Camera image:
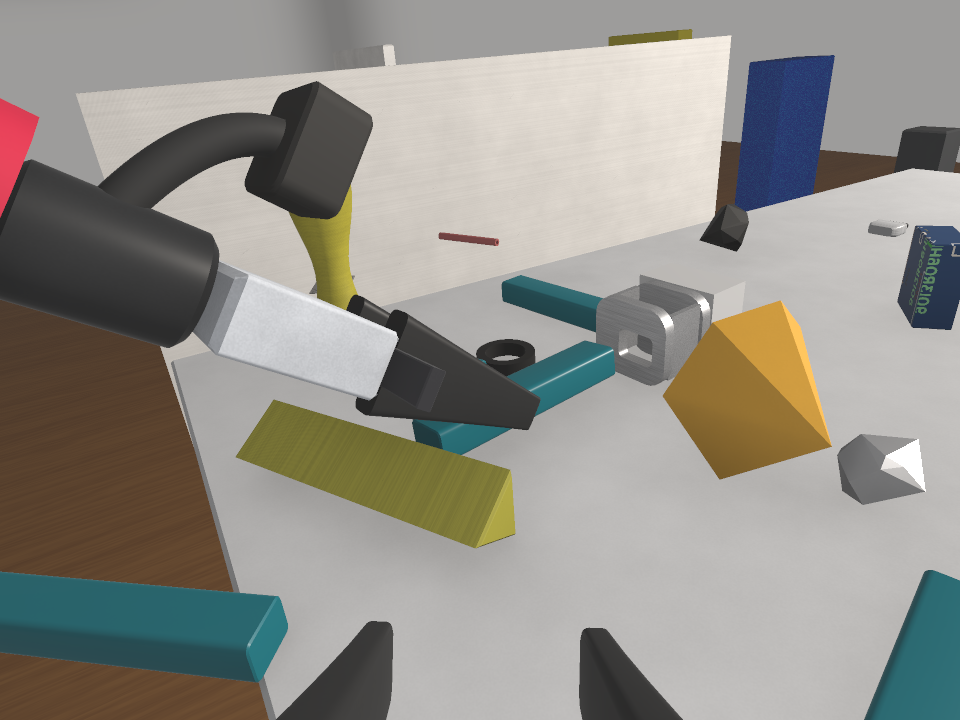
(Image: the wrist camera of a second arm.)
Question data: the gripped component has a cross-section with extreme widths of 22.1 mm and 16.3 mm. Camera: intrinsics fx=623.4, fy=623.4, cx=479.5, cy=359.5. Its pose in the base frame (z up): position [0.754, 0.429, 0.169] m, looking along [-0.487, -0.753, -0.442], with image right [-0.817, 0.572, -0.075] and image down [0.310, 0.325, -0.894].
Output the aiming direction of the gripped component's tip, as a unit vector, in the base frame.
[-1.00, -0.07, 0.00]
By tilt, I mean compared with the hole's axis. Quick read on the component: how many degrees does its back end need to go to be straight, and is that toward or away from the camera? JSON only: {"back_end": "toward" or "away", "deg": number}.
{"back_end": "away", "deg": 2}
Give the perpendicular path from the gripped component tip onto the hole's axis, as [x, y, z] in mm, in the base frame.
[-0.2, 6.9, 1.0]
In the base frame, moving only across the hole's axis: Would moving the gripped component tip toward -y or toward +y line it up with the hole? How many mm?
7 mm +y
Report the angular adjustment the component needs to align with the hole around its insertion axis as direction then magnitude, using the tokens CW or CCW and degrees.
CW 6
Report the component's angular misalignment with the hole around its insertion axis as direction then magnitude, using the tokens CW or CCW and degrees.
CCW 6
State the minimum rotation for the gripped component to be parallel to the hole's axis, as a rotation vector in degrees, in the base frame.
[0, 0, -3]
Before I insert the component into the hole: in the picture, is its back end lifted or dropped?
Dropped
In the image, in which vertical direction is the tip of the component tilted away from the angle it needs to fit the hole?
Up
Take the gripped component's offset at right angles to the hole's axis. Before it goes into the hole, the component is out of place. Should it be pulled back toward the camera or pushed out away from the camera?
Pulled back
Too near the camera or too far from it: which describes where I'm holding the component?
Too far from it.
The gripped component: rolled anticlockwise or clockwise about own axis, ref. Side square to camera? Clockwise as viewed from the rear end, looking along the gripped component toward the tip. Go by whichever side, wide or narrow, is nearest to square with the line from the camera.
Clockwise
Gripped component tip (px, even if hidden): (599, 357)
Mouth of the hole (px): (634, 347)
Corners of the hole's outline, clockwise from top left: (619, 327), (652, 339), (651, 369), (618, 355)
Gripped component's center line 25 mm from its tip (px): (566, 373)
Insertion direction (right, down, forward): [0.80, -0.32, 0.51]
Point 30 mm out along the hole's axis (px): (595, 365)
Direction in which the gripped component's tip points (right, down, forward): [0.77, -0.33, 0.54]
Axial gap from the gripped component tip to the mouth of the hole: 20 mm
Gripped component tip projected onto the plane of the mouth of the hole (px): (625, 345)
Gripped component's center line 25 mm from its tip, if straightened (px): (564, 372)
